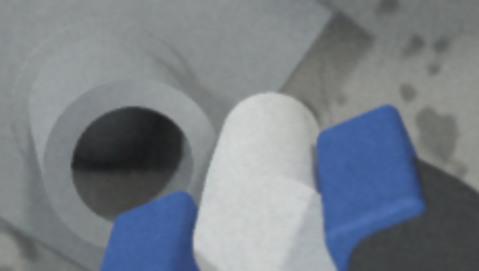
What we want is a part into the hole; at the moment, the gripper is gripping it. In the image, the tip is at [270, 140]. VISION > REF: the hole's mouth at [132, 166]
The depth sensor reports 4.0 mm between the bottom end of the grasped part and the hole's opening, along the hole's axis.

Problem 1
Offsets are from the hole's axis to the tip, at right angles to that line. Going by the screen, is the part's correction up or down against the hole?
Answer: The correction is down on the screen.

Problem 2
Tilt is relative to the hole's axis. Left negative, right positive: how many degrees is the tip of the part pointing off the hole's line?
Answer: 13.5°

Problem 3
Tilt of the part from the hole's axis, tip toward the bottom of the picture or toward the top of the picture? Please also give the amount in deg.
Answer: 5.6° up

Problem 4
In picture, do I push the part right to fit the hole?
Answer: No

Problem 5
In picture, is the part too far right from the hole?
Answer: Yes

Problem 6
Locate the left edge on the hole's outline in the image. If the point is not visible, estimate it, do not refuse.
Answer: [71, 170]

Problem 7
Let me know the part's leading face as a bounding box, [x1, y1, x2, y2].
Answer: [221, 93, 319, 185]

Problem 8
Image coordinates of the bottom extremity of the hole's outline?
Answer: [134, 224]

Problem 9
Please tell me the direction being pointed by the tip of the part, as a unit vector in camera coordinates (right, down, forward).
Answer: [0.00, -0.38, 0.92]

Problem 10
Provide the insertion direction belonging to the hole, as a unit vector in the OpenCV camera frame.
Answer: [-0.23, -0.28, 0.93]

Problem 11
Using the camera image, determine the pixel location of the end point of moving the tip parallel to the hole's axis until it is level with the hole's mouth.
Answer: [262, 131]
